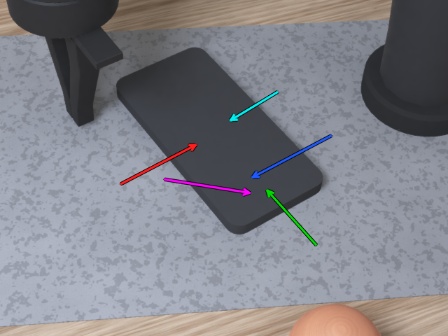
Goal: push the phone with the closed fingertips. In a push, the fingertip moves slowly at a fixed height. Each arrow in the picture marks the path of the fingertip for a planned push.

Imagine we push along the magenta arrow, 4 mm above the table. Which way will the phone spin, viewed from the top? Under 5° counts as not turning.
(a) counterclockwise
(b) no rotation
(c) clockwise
a
